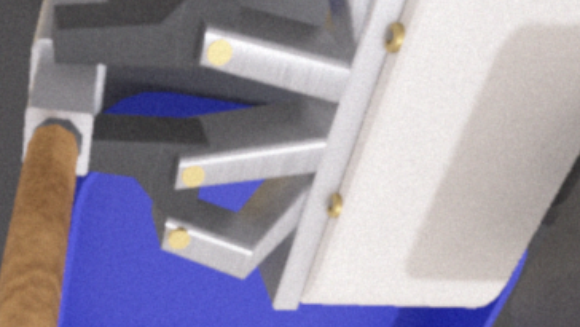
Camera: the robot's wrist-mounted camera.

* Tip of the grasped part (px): (53, 147)
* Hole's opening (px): (57, 142)
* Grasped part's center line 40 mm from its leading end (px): (29, 291)
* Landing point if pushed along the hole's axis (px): (56, 129)
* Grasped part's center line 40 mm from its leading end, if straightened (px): (29, 291)
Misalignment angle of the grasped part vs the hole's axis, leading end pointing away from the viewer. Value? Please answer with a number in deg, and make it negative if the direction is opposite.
0
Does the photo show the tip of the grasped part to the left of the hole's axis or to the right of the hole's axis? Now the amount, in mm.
Left, 1 mm
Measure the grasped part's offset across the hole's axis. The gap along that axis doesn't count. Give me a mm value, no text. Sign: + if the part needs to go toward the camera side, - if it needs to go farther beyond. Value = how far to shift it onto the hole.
-2
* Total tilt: 0 degrees
